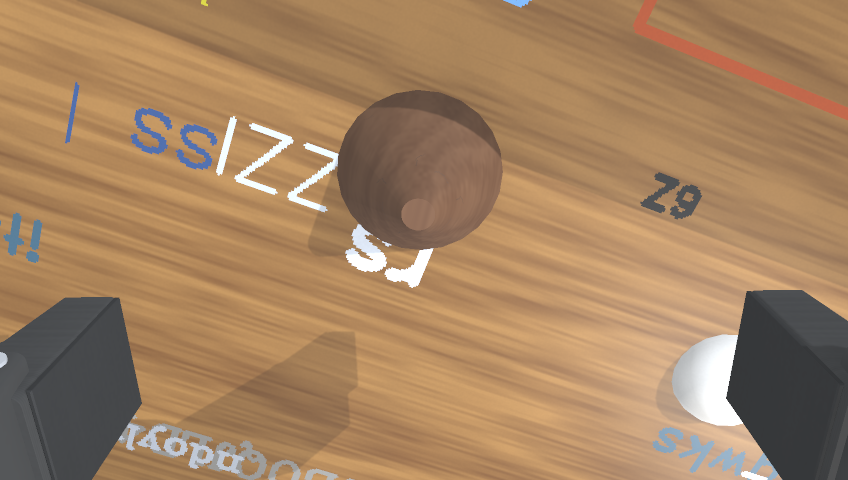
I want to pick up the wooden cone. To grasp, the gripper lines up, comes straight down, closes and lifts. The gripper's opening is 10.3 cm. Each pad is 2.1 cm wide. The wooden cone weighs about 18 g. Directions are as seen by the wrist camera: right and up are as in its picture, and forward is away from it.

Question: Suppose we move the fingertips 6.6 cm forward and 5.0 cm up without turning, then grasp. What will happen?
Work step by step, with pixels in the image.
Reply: Open fingertips: [238, 124] and [619, 120]
Their height above the table: 2.0 cm
Way in: clear.
The fingers overlap it by 0.7 cm from their tips.
They only catch its edge, so the first finger pushes it aside.
Answer: A finger catches its edge, and pushes it aside.

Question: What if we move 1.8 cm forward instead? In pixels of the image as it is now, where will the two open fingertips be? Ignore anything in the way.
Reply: [171, 336] and [692, 331]

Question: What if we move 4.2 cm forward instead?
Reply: [210, 321] and [650, 317]

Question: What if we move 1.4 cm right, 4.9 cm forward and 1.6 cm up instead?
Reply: [275, 251] and [696, 247]
